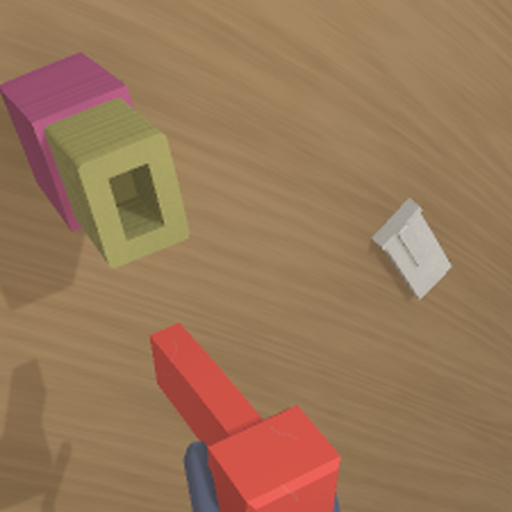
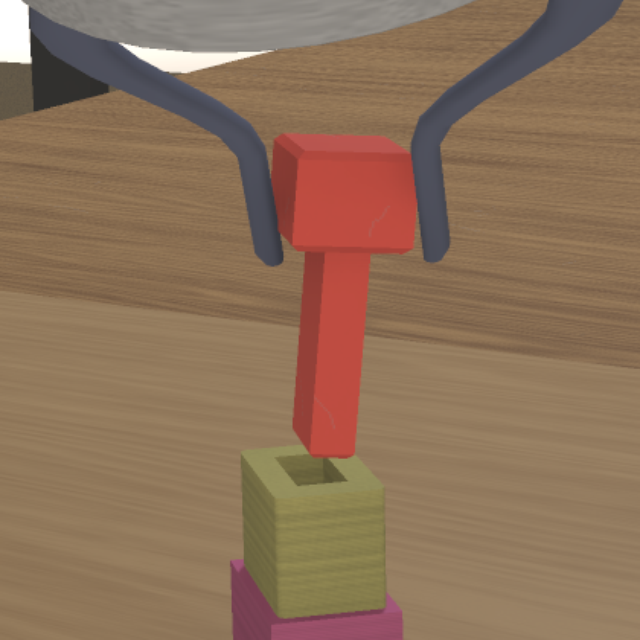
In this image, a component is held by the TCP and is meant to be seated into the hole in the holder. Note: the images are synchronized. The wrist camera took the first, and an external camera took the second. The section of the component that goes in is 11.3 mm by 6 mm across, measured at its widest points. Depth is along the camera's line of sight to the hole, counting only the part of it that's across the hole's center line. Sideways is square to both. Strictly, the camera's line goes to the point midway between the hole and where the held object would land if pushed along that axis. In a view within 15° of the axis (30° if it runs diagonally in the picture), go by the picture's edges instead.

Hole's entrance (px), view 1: x=137, y=202
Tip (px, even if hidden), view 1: x=166, y=351
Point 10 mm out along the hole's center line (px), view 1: x=161, y=230
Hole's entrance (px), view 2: x=310, y=468
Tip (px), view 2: x=322, y=446
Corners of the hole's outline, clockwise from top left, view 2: x=274, y=457, x=323, y=452, x=348, y=481, x=297, y=486
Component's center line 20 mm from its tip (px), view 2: x=333, y=304
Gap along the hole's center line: 11.8 mm
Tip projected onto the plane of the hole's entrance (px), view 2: x=324, y=527
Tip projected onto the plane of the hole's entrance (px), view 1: x=142, y=314
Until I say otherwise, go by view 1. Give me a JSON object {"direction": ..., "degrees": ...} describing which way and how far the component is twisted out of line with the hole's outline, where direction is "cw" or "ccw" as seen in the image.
{"direction": "cw", "degrees": 4}
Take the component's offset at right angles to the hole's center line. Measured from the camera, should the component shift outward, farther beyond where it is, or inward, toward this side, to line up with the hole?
Inward
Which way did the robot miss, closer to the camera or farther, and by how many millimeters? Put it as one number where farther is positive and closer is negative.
+20.3 mm
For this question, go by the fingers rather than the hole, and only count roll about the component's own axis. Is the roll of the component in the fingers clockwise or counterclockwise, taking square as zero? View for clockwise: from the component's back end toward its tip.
Counterclockwise
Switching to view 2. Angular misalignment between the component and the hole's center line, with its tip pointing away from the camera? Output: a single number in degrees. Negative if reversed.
-2
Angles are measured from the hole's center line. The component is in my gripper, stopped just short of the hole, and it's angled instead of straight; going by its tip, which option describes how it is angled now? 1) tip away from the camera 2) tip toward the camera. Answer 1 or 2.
2
